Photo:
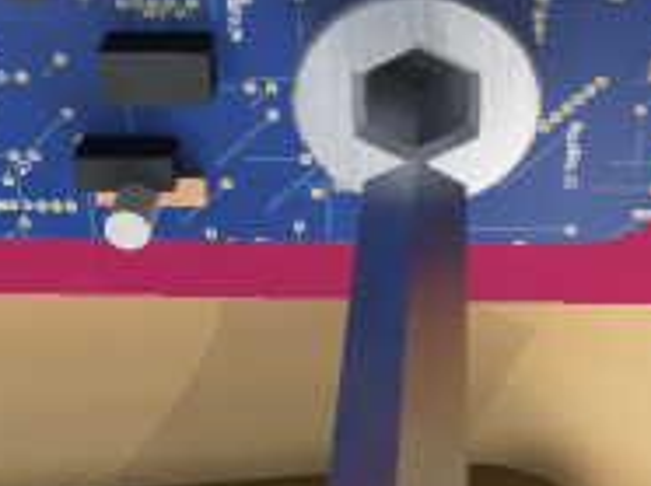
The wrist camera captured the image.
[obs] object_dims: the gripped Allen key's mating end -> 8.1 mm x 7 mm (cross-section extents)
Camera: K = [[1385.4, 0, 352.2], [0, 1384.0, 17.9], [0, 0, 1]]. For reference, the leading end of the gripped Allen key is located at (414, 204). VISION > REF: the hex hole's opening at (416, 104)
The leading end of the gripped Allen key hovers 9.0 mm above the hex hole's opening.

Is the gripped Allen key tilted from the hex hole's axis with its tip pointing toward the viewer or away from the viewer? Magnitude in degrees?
0 degrees
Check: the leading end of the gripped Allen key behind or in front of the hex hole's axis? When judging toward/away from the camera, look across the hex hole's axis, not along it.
Behind
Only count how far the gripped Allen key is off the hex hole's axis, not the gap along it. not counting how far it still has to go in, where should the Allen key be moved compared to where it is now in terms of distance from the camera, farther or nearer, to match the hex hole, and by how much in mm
nearer, 2.4 mm
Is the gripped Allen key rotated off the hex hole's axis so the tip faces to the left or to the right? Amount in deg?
1 degree right
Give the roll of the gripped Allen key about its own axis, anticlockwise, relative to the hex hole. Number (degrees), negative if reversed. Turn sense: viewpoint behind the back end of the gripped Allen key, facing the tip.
-2
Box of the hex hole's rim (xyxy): [363, 55, 468, 152]
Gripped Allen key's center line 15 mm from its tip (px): (405, 352)
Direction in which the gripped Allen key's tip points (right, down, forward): [0.07, -0.46, 0.89]
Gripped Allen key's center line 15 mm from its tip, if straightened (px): (410, 352)
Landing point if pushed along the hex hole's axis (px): (417, 133)
